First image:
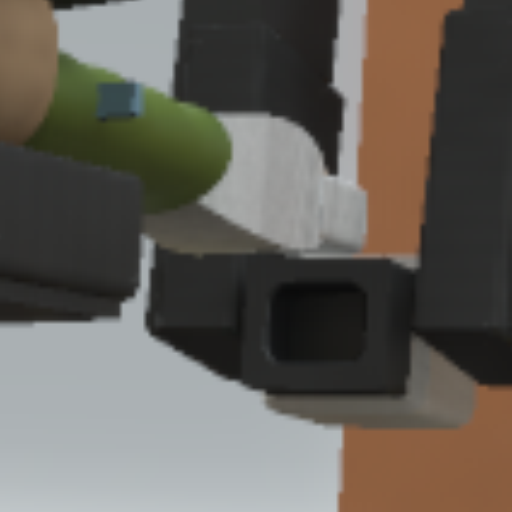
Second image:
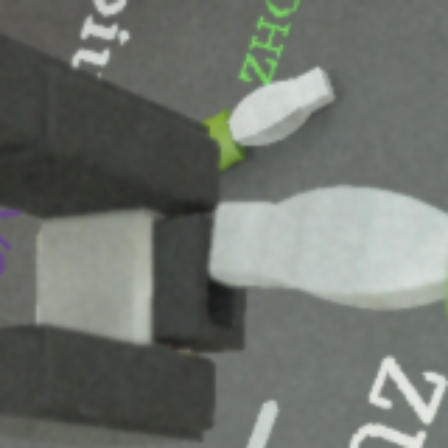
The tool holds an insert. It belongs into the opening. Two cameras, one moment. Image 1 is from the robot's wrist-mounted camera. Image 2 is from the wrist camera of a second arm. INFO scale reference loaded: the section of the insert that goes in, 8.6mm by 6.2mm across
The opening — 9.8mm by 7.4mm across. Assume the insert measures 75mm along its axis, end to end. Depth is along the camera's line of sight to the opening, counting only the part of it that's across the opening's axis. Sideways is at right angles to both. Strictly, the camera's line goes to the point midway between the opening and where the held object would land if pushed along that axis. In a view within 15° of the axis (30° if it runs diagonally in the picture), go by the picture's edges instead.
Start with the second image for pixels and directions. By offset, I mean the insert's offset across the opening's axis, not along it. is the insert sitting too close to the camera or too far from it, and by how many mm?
too close to the camera, 7.7 mm

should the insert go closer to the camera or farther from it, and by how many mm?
farther from the camera, 7.7 mm

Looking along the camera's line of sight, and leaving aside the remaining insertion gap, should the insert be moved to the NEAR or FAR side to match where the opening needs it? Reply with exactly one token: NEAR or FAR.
FAR

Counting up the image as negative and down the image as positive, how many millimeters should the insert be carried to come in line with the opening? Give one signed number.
+4.6 mm

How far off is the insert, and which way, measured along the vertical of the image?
4.6 mm toward the top

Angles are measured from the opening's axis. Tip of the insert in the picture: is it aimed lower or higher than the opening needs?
higher

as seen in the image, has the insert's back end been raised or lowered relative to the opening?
it's been lowered.

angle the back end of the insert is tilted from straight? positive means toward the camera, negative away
+2°

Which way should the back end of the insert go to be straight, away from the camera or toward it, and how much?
Away from the camera, 2 degrees.
